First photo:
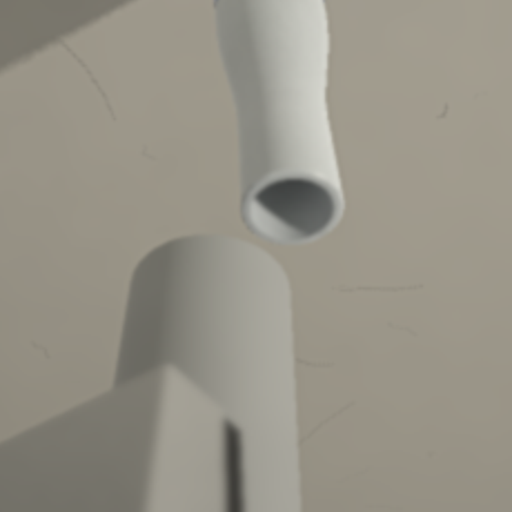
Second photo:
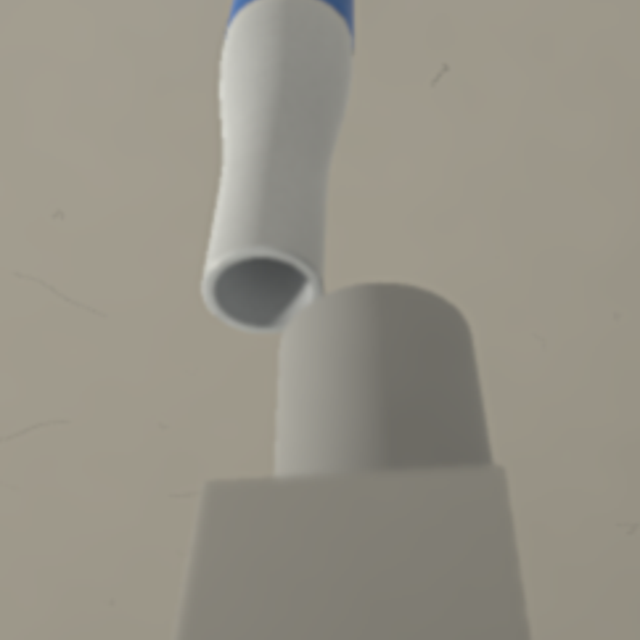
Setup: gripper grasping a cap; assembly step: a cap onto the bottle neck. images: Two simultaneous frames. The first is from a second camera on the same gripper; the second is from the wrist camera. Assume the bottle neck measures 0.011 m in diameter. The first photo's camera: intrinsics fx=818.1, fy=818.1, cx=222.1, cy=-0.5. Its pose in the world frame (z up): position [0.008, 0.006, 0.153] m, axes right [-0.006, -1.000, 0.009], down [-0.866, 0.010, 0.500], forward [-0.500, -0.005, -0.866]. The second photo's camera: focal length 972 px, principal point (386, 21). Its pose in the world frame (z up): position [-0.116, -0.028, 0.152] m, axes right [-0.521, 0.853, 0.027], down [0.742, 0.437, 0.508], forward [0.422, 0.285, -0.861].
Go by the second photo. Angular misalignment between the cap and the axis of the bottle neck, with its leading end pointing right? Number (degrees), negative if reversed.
-1.9
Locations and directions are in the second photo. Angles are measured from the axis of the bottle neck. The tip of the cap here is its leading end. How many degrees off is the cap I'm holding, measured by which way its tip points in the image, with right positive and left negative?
-1.9°
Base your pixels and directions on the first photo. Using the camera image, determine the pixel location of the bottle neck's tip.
(292, 209)
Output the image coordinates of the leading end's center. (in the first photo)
(210, 290)
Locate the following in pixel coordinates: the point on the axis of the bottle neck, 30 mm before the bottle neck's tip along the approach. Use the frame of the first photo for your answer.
(325, 498)
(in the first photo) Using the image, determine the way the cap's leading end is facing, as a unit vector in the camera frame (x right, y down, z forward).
[0.03, -0.49, 0.87]
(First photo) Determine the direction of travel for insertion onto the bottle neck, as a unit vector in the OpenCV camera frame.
[-0.01, -0.50, 0.87]
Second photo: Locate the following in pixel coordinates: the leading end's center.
(376, 347)
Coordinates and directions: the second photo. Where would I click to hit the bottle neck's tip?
(263, 293)
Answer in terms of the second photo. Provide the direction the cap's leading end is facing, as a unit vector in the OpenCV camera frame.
[-0.06, -0.53, 0.84]
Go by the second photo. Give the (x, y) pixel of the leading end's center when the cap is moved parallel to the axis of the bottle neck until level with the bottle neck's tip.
(375, 292)
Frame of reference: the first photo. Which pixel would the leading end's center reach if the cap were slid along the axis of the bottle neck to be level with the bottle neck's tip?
(210, 244)
